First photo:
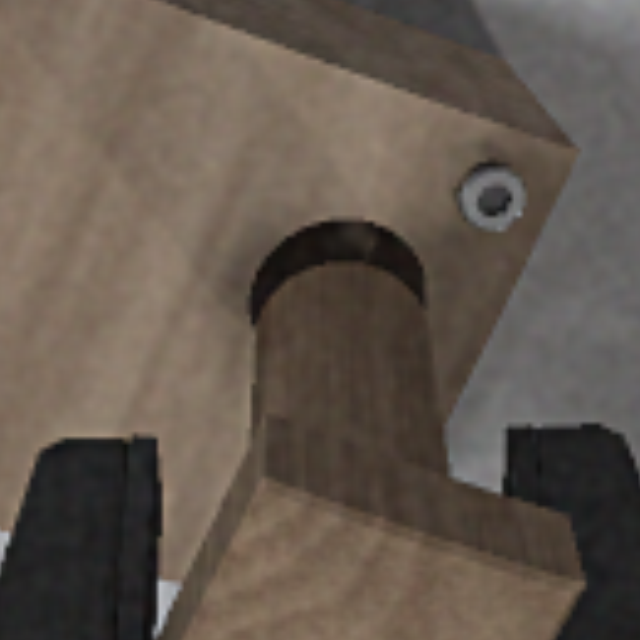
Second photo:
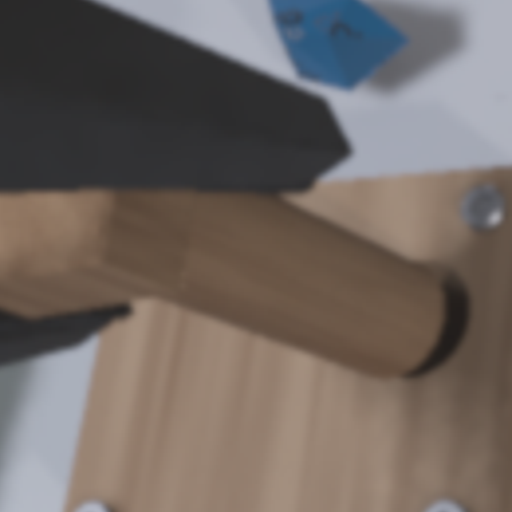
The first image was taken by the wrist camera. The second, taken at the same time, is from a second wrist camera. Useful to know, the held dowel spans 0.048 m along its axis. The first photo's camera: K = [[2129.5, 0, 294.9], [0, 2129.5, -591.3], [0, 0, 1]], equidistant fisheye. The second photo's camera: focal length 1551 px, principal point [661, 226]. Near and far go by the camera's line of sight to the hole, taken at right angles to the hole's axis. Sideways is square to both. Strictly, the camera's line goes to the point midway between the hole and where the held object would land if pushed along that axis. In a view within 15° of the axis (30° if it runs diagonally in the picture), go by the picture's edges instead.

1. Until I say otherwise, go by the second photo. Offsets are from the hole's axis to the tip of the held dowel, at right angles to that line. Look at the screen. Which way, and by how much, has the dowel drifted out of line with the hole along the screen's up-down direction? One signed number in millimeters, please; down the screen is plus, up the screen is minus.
+1 mm

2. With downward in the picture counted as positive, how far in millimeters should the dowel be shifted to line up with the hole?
-1 mm

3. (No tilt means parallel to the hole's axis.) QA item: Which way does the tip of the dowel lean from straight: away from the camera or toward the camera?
The tip leans 8° toward the camera.

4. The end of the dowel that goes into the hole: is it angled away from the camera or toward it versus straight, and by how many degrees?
Toward the camera, 8°

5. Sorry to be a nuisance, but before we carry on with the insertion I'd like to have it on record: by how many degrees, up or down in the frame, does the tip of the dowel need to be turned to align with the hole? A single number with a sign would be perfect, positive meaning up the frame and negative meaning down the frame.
-6°

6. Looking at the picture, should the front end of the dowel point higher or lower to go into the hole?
lower

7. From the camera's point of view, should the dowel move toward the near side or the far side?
Toward the far side.

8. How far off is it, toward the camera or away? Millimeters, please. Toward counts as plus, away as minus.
+1 mm
